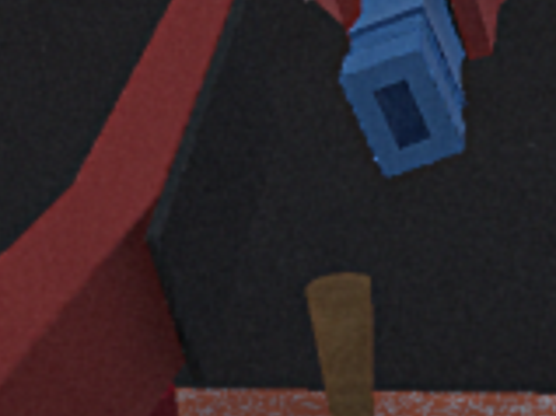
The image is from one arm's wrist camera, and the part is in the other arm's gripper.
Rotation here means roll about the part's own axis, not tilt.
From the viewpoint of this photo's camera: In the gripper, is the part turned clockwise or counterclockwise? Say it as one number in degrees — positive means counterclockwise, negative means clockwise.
6

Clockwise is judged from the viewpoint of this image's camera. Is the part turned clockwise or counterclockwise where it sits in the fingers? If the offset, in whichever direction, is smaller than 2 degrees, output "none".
Counterclockwise

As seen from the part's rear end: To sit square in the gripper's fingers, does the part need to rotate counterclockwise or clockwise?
Counterclockwise

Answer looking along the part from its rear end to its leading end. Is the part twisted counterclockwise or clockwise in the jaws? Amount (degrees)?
6 degrees clockwise
